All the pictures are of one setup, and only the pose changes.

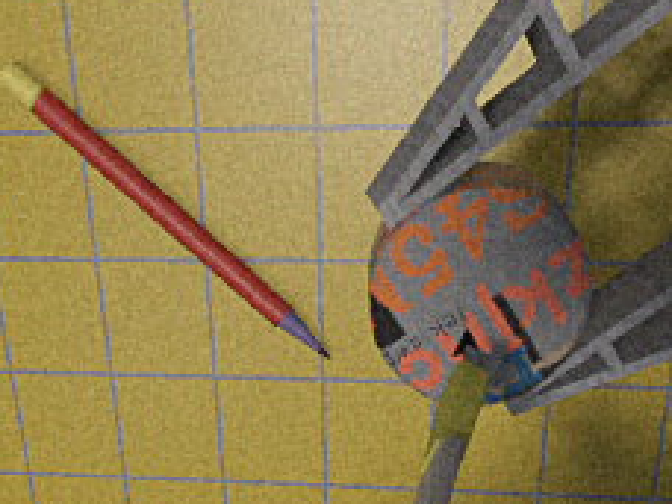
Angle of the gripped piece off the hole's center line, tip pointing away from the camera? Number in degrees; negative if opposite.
+7

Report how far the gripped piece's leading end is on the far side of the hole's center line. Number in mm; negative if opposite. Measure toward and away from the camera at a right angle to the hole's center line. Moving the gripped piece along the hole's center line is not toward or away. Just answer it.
-6.8

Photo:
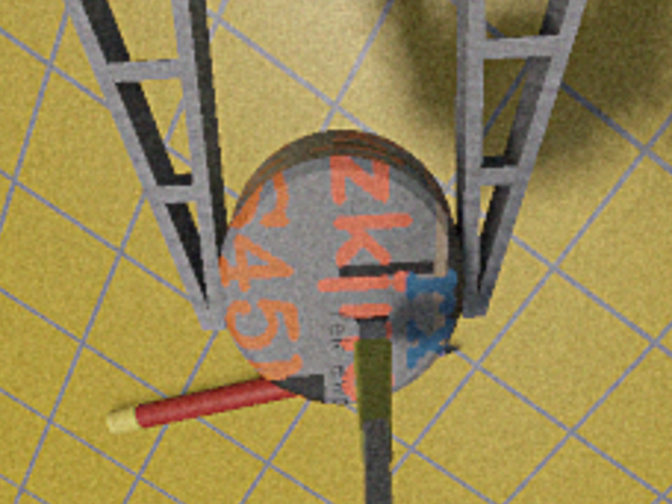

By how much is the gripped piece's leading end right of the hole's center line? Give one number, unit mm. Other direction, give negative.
0.0

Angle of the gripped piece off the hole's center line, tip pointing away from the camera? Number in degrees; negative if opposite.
0

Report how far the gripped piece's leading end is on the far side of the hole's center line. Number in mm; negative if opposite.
0.0
